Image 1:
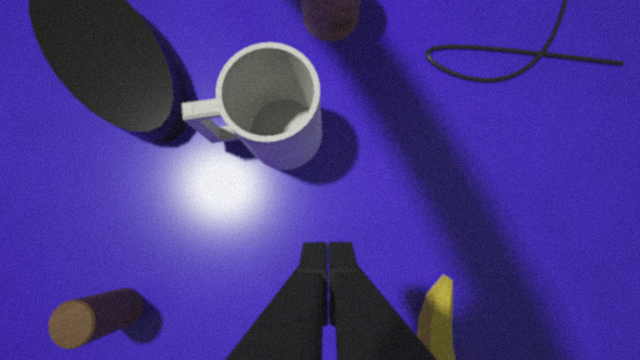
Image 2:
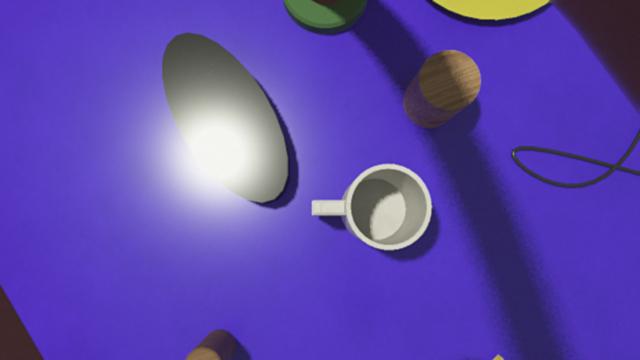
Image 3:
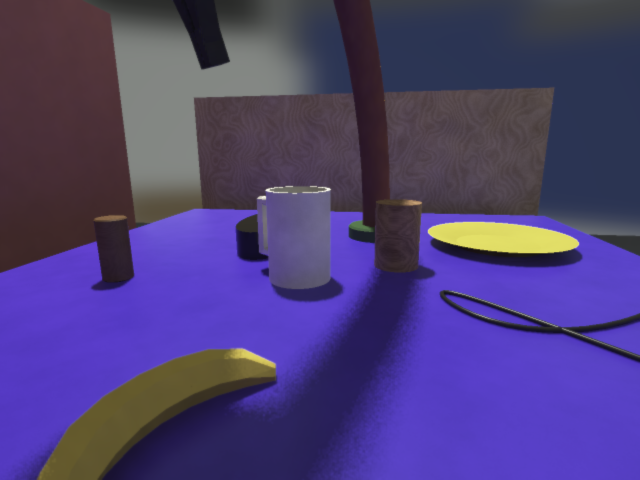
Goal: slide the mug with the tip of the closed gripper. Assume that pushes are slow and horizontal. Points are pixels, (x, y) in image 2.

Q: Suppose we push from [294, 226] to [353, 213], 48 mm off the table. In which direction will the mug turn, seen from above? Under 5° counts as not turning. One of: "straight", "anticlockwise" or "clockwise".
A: straight
